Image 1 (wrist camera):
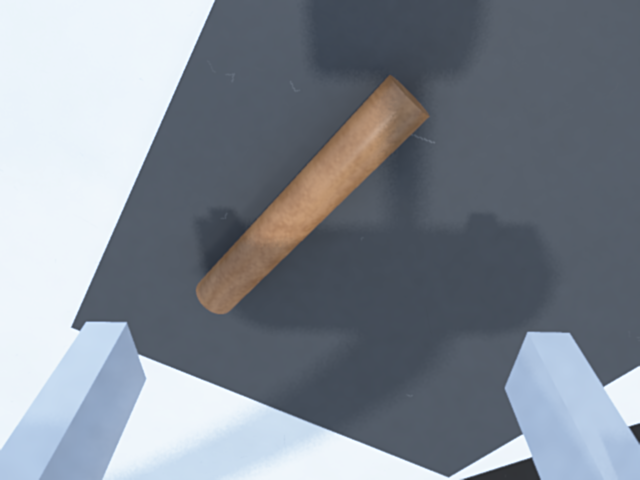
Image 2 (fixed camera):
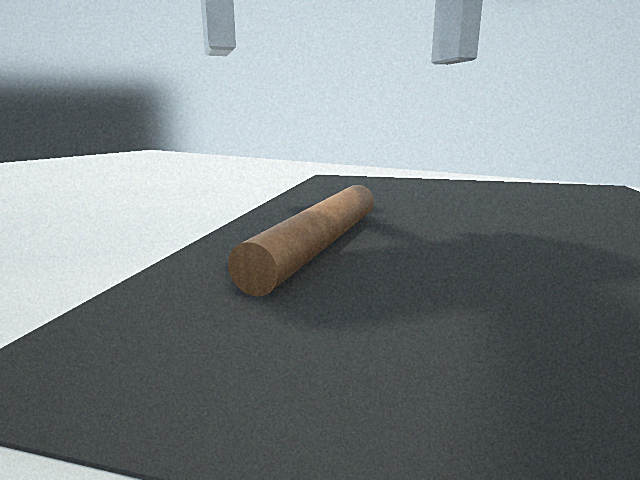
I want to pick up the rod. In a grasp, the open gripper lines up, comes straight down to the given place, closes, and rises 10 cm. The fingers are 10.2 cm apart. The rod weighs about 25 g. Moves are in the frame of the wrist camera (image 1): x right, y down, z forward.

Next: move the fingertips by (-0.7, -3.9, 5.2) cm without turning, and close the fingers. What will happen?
The fingers miss it, and close on air.

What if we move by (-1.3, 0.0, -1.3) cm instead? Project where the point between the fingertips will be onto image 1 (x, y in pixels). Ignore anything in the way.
(272, 368)
